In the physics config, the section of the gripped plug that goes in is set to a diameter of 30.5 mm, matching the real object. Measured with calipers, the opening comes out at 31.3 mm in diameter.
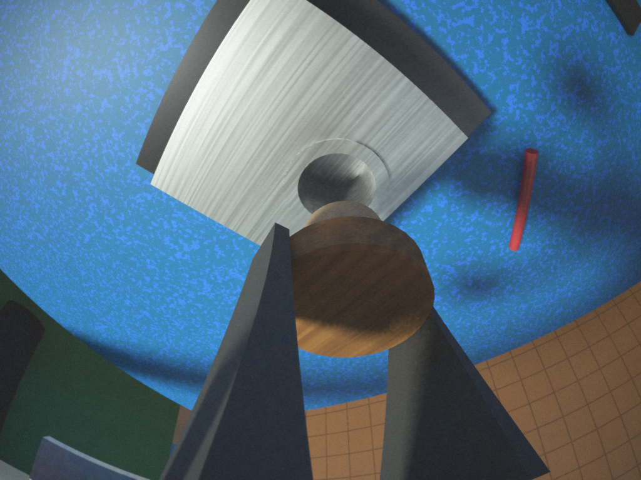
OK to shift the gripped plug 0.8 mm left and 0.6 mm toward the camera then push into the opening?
Yes. It's already straight, so go ahead.

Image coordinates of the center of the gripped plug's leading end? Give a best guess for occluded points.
(343, 235)

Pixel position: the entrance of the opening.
(336, 189)

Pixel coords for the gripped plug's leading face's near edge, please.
(340, 201)

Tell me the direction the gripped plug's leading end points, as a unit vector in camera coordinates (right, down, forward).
[0.01, -0.60, 0.80]

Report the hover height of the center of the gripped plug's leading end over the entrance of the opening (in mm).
29.6

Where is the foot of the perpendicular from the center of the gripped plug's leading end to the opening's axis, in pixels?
(341, 234)

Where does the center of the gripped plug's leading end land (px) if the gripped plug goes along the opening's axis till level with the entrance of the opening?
(338, 190)

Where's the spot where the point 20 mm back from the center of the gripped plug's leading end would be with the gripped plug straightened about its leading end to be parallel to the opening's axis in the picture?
(348, 280)
